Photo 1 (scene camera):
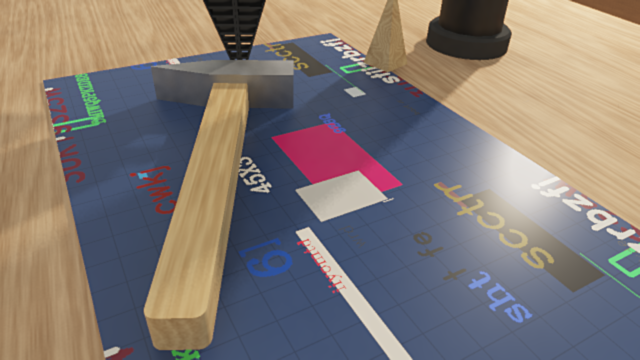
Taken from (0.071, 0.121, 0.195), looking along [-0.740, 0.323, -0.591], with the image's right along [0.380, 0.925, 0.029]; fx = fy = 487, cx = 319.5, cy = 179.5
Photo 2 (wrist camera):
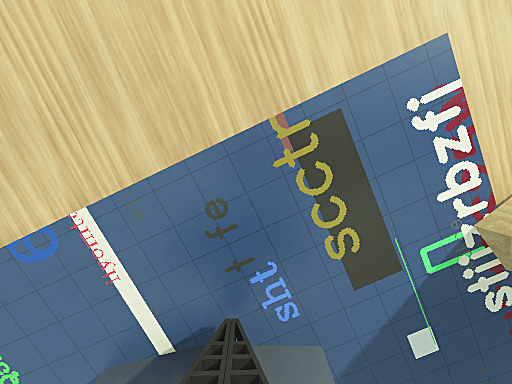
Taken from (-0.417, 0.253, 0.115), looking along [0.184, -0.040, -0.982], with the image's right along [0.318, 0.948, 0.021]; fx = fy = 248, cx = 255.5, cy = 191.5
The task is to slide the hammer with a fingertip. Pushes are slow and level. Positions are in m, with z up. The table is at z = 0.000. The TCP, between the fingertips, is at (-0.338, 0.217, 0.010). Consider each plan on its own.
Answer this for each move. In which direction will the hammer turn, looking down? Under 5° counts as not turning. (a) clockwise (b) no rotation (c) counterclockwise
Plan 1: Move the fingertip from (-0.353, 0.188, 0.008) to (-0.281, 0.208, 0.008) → b
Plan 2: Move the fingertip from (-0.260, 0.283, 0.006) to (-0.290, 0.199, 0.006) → b
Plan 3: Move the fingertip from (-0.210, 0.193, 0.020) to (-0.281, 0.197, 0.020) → a
